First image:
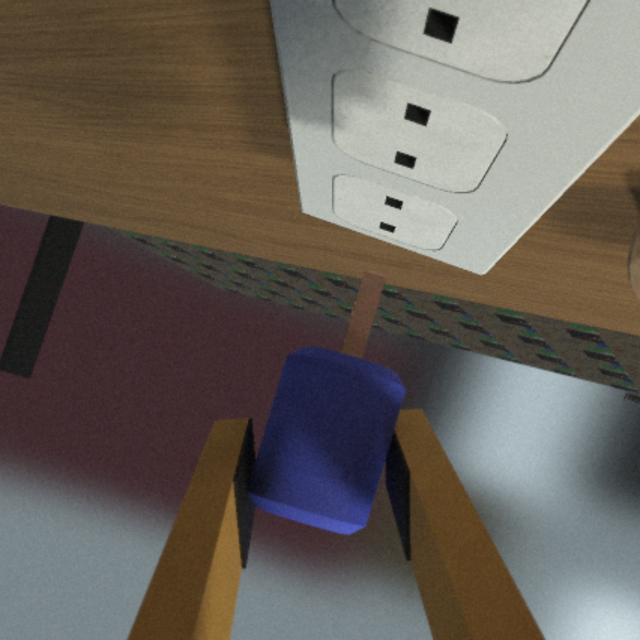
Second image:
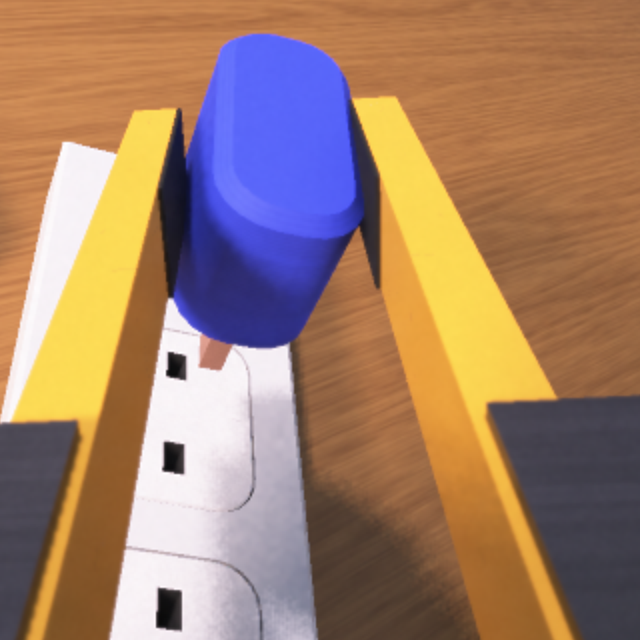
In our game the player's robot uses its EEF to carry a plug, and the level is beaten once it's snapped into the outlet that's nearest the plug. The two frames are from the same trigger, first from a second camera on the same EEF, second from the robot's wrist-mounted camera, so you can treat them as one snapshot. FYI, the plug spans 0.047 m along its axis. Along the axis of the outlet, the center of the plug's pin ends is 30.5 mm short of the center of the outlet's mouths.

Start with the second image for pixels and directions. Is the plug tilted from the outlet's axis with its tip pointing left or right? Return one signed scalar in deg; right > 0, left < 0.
2
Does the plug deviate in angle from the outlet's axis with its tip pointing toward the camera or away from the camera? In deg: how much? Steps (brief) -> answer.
Tip at (211, 306)
30 mm back along its center line: (259, 192)
If it were straight, that would be at (270, 187)
The difference has a component of 8.9 px toward the camera
At about 3.65 px/mm, that's 8.9 / 3.65 = 2.4 mm
Its tail end leans asin(2.4 / 30) = 5° that way, so its tip points away from the camera
Answer: Away, 5°
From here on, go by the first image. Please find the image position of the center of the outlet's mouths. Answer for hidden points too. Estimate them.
(410, 139)
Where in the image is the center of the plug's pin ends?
(368, 290)
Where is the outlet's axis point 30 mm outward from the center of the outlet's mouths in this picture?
(358, 283)
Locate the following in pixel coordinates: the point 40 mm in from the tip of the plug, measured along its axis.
(312, 481)
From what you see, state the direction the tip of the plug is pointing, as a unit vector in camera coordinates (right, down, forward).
[0.28, -0.96, 0.02]
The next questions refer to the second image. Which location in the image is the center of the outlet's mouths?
(175, 409)
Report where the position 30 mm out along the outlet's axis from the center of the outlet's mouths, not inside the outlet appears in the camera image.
(224, 314)
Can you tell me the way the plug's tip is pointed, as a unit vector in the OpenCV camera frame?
[-0.27, 0.72, 0.63]
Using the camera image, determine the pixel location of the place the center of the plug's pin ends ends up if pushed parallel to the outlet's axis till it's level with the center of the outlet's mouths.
(163, 403)
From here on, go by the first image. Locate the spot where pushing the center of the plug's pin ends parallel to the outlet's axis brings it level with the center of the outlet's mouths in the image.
(422, 145)
